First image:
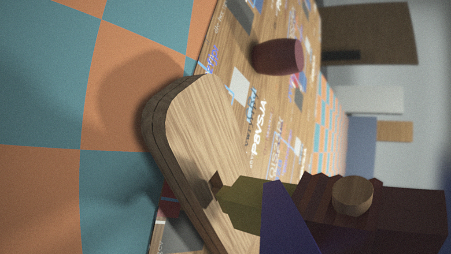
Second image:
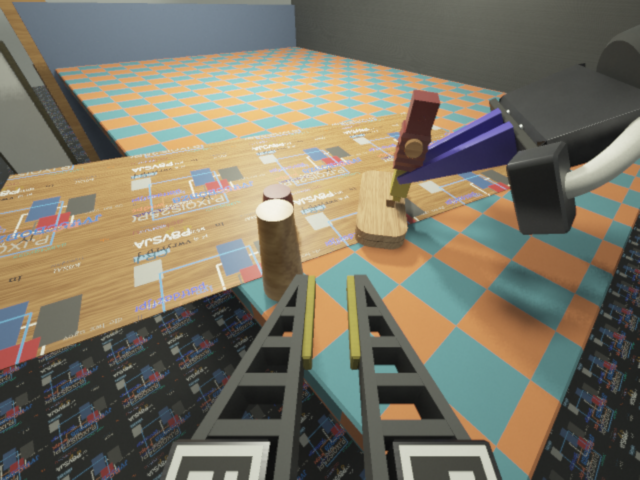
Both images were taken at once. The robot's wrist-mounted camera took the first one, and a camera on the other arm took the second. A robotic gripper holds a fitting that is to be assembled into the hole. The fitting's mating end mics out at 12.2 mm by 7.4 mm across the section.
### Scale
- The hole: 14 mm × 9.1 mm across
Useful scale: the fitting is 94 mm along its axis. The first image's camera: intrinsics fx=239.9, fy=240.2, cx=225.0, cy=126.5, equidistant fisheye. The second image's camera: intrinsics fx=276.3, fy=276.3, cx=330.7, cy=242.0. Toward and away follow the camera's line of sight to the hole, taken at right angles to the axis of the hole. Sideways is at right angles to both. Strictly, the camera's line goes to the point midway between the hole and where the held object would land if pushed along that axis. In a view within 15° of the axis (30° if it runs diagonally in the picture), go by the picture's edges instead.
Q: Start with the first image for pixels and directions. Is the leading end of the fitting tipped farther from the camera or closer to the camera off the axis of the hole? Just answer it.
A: Farther
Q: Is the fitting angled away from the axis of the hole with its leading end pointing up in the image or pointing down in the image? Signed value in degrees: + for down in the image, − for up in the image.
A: -1
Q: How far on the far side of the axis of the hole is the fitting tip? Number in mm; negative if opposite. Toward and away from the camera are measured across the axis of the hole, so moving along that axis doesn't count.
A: 0
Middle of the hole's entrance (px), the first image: (216, 186)
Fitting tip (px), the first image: (223, 198)
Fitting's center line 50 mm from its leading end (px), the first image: (325, 221)
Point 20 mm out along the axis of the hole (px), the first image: (252, 193)
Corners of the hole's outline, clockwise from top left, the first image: (217, 169), (225, 189), (216, 201), (207, 182)
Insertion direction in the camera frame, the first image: [-0.83, -0.03, 0.55]
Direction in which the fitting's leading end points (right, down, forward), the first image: [-0.79, -0.03, 0.61]
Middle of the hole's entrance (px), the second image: (390, 203)
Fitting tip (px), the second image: (396, 198)
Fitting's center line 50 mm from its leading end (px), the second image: (410, 150)
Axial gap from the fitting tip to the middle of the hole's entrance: 5 mm
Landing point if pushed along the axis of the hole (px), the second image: (395, 202)
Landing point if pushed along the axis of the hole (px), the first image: (214, 196)
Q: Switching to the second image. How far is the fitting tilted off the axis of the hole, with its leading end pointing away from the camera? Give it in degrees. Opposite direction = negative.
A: 2
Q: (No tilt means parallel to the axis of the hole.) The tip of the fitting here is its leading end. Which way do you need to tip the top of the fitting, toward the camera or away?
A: away
